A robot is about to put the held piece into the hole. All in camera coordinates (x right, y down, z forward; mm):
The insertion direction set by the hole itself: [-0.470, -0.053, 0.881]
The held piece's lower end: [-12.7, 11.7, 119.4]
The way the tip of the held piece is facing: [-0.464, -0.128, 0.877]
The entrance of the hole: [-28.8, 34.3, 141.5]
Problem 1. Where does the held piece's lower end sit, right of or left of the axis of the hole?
Right

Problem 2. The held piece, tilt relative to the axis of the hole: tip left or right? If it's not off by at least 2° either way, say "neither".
neither

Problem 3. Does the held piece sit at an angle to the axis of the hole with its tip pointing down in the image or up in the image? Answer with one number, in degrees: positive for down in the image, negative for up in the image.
-4.3

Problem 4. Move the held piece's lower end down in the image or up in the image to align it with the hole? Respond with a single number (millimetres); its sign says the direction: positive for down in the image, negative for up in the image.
23.9
